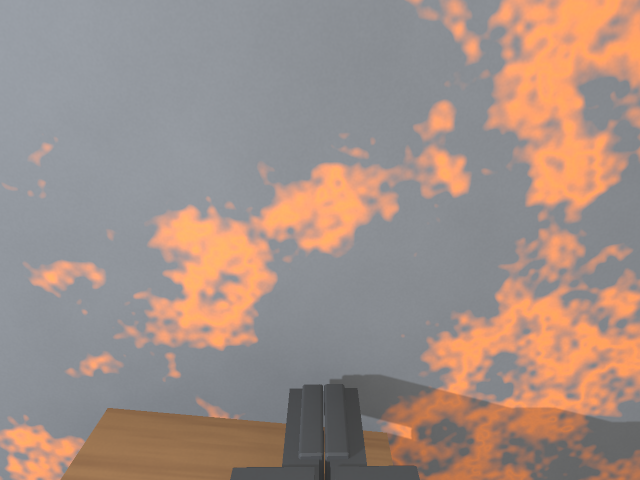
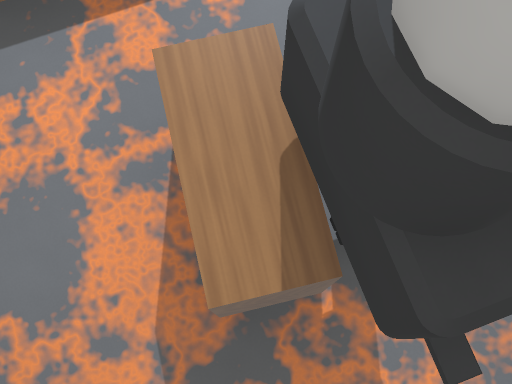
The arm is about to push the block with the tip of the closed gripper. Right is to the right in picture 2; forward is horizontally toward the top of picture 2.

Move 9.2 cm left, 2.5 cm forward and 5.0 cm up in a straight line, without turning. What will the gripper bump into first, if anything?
The block
